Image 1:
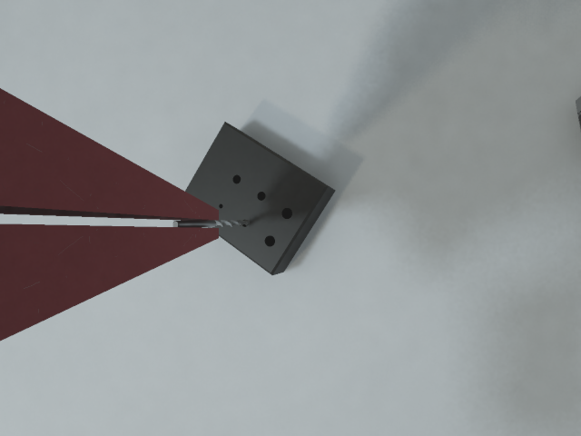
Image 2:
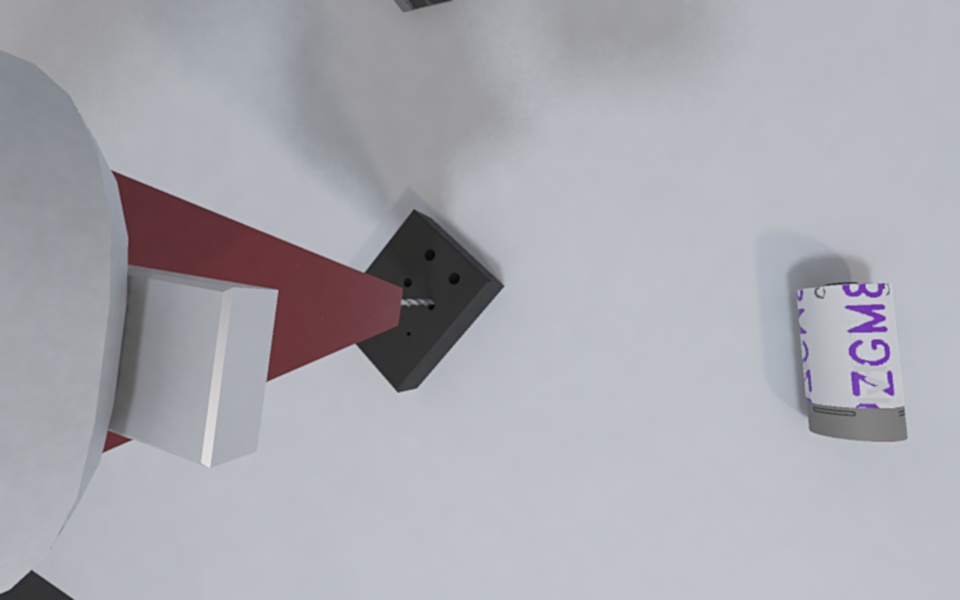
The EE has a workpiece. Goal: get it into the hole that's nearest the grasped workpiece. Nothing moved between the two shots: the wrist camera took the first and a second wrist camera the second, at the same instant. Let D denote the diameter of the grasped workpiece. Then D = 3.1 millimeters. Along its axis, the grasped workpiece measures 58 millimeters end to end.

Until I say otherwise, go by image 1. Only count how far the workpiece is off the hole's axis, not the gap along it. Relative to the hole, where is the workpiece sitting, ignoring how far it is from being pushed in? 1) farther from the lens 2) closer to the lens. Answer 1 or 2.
2

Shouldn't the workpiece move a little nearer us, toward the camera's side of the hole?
No

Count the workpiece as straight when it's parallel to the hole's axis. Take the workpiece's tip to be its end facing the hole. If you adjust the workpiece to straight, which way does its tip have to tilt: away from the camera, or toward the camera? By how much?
Away from the camera, 4 degrees

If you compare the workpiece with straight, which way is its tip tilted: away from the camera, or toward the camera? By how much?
Toward the camera, 4 degrees

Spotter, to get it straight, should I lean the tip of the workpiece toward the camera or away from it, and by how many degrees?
Away from the camera, 4°

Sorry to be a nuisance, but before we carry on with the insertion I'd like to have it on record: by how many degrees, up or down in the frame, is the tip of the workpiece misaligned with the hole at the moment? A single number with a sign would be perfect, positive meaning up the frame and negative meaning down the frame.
+2°

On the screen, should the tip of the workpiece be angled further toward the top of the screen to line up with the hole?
No
